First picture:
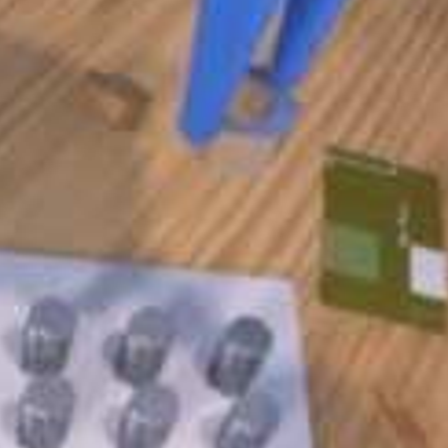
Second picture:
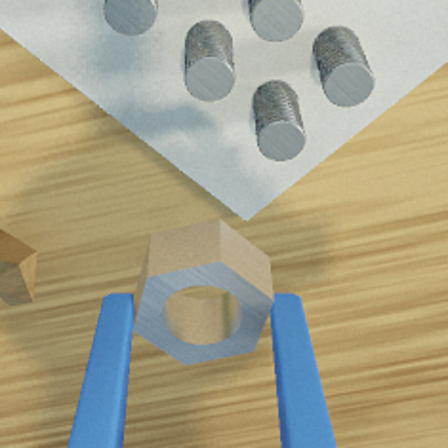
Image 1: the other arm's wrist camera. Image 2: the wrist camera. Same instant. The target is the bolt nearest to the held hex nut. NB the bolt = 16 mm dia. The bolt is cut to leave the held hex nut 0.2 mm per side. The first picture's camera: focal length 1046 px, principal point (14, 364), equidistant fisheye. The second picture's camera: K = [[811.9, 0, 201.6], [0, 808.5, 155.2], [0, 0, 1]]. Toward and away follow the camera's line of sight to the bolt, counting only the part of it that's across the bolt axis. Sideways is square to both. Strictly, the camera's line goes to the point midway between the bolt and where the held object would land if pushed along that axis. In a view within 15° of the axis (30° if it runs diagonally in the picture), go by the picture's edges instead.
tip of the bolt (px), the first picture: (154, 325)
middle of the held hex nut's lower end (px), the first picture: (230, 135)
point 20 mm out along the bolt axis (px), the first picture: (167, 290)
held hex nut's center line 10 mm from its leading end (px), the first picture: (240, 107)
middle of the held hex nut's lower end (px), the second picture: (202, 270)
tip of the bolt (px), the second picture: (209, 80)
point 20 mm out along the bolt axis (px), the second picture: (210, 113)
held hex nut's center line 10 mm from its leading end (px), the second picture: (202, 303)
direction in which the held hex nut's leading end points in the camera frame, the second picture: [0.00, -0.55, 0.84]
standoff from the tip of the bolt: 87.6 mm
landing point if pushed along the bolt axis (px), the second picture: (202, 80)
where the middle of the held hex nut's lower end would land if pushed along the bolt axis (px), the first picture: (158, 321)
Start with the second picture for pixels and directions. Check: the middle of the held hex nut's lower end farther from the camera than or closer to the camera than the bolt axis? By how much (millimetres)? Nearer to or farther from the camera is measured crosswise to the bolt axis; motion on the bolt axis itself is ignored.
farther, 0.1 mm
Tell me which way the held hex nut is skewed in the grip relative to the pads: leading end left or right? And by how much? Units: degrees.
0 degrees
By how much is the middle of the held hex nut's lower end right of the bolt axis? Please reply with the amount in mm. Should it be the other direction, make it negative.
-2.3
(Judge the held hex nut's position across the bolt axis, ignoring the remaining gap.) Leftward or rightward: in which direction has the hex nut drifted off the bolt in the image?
Leftward
